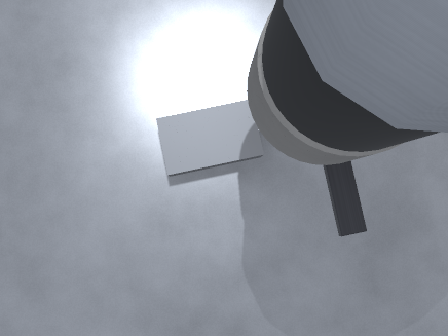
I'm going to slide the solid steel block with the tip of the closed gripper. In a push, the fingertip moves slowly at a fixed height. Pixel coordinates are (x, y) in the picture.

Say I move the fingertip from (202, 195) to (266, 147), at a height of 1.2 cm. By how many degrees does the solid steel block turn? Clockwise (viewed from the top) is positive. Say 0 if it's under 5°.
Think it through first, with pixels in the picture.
In the picture, it goes mostly right.
The center of mass is at (209, 138).
The push's line passes below the center of mass.
Pushing right, below the center of mass, turns it counterclockwise.
Answer: -17
